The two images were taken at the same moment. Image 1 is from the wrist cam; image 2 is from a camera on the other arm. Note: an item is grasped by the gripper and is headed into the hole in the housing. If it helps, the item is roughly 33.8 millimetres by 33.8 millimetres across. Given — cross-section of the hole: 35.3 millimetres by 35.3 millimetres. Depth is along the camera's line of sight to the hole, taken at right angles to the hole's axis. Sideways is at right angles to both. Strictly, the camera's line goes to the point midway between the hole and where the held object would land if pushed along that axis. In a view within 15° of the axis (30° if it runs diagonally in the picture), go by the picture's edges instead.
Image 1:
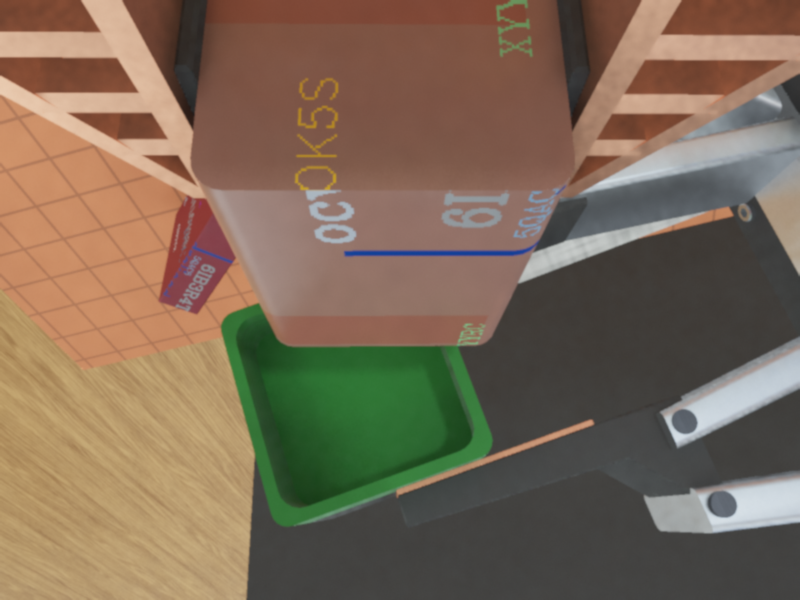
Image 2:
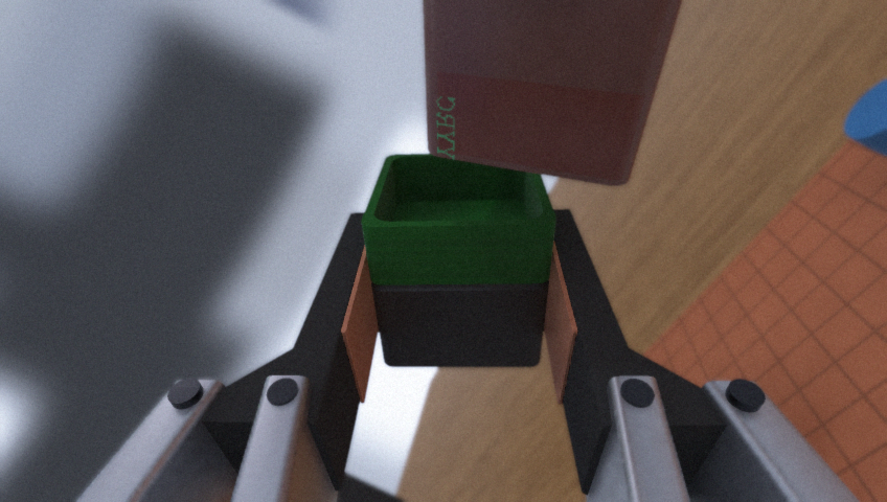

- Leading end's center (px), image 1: (384, 244)
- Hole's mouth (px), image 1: (351, 381)
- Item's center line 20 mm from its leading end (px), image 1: (384, 180)
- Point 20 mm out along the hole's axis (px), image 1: (332, 359)
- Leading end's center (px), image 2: (539, 127)
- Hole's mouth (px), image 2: (458, 183)
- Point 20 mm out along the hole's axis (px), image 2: (456, 96)
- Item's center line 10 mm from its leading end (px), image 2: (546, 73)
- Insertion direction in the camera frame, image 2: [0.04, 0.84, 0.55]
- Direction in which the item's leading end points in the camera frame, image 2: [0.01, 0.77, 0.64]
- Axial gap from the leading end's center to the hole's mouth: 17.1 mm
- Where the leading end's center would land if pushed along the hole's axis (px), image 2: (532, 208)
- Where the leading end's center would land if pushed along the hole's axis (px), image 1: (393, 277)
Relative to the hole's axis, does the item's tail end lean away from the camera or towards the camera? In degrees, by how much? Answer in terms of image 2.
6.3° towards
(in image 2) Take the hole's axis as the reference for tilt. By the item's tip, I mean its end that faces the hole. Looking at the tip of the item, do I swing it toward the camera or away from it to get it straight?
Toward
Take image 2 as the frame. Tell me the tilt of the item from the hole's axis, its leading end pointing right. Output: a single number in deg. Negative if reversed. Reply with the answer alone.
-2.5
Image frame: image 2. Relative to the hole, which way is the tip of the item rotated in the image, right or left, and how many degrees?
Left, 2.5 degrees
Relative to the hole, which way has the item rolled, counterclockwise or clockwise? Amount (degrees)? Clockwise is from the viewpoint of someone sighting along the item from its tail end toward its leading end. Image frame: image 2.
18.4° clockwise
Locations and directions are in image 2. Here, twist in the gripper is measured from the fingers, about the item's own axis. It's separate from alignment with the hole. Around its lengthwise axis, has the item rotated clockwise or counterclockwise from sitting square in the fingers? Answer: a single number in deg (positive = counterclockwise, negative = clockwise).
0.0
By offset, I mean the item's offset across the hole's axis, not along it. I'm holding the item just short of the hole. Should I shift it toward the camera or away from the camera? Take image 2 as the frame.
I should shift it away from the camera.
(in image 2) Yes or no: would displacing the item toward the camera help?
No
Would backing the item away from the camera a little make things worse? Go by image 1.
Yes
